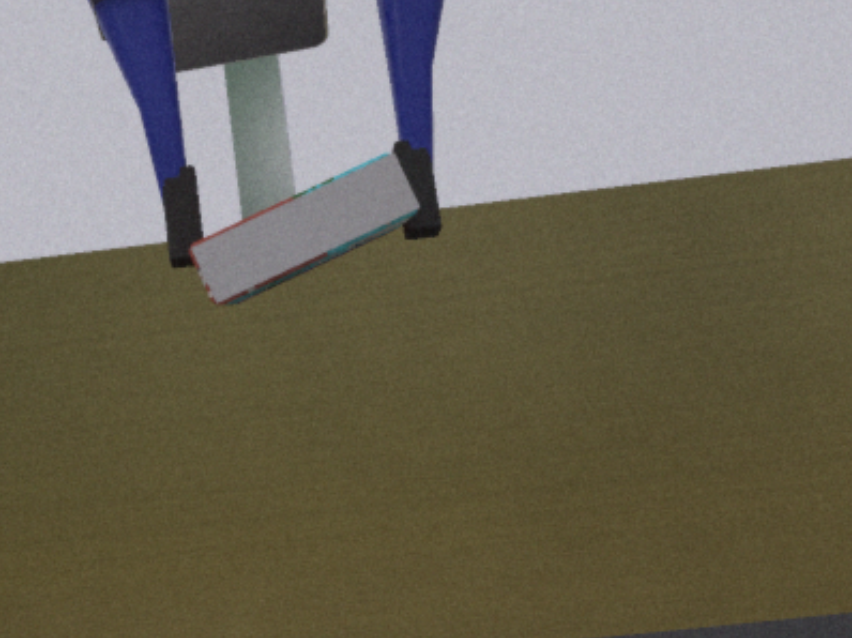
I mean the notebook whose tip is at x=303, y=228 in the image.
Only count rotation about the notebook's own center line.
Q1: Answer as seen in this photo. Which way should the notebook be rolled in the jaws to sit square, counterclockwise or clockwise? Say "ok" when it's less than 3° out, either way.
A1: clockwise

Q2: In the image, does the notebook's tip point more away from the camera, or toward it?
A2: toward
